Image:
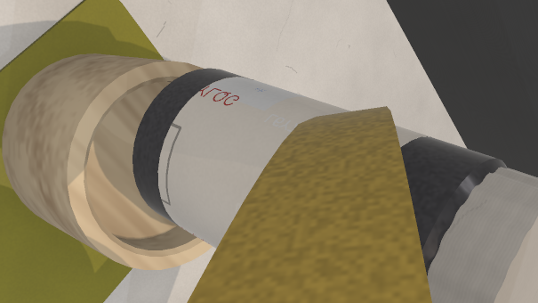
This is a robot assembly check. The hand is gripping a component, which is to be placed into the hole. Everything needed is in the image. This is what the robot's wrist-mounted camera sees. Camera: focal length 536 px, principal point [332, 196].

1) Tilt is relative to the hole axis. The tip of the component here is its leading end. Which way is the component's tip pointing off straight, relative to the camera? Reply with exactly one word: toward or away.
toward

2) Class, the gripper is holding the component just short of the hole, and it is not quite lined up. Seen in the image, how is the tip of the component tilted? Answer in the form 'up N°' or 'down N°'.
up 7°

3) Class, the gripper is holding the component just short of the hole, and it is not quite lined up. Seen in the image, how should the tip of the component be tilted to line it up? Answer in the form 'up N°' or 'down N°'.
down 7°

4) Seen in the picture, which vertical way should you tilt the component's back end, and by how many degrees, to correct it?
Up, 7°

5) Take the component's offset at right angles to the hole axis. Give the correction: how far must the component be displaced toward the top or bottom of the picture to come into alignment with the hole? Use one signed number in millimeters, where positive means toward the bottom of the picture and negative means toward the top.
+9 mm

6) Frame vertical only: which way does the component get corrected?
Toward the bottom

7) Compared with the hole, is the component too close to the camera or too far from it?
Too far
